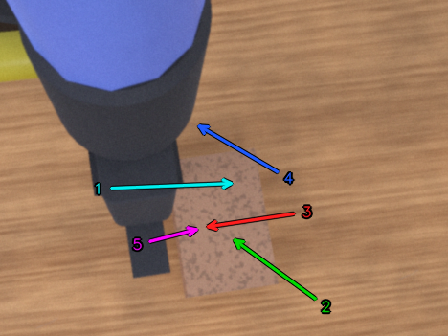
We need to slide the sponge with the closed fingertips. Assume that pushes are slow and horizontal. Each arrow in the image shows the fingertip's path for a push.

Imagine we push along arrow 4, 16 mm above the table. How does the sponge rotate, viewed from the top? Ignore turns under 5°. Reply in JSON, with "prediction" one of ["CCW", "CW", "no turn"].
{"prediction": "CCW"}
